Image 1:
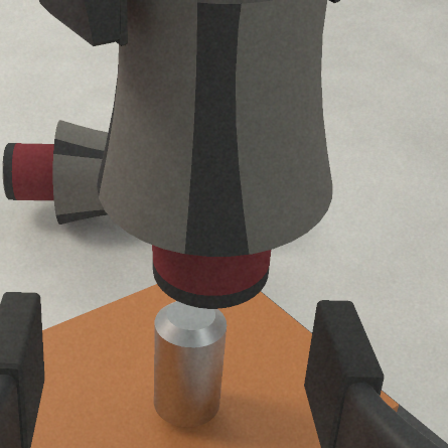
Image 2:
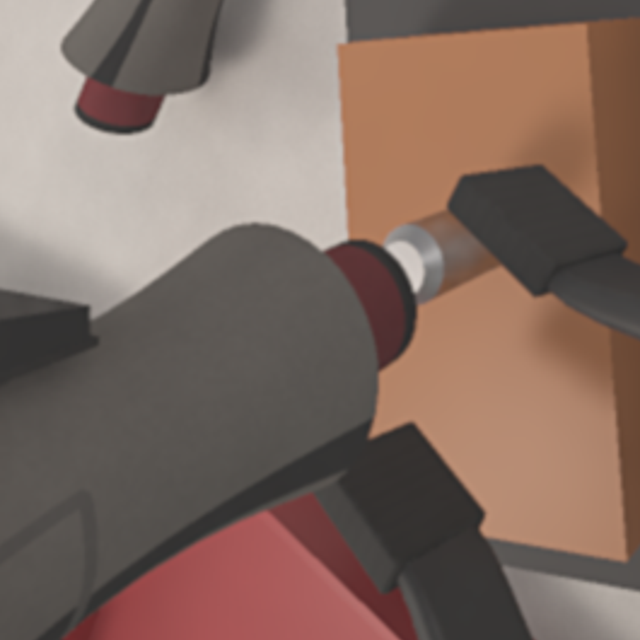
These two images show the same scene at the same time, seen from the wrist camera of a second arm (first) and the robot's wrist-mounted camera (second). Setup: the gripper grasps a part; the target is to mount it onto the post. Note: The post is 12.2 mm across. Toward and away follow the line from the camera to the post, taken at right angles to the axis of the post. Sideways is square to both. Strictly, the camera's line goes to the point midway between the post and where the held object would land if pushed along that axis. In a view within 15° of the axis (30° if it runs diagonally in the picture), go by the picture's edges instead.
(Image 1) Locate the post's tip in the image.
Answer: (191, 313)
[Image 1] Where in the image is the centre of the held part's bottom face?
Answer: (210, 270)
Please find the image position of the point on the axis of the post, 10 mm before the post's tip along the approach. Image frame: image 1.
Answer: (193, 265)
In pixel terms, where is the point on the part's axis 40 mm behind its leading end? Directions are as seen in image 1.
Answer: (221, 12)
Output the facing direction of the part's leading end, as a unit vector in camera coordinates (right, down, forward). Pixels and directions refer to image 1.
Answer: [0.01, 0.72, 0.69]
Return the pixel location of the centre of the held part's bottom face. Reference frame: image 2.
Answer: (365, 302)
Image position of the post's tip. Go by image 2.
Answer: (402, 268)
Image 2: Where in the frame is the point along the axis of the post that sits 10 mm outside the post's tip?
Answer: (351, 290)
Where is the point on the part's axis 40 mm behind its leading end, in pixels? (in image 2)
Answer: (69, 471)
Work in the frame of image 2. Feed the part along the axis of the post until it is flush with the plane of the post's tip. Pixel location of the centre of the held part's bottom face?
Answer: (428, 273)
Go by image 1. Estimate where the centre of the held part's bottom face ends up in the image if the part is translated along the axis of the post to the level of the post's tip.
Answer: (206, 331)
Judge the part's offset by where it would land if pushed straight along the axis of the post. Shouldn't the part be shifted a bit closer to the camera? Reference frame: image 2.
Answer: No
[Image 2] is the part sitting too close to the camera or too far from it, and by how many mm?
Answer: too close to the camera, 4.5 mm
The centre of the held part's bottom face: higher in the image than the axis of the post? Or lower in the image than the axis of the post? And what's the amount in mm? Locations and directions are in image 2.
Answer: Lower, 2.2 mm
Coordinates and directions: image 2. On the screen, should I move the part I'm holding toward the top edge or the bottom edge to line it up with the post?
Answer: top
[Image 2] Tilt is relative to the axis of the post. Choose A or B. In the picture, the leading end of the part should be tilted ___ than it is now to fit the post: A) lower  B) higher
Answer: A
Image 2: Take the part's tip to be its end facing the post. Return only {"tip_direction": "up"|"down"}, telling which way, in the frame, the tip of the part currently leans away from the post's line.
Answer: {"tip_direction": "up"}
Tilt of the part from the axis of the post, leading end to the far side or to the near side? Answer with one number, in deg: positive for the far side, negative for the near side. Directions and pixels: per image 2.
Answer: +1.2
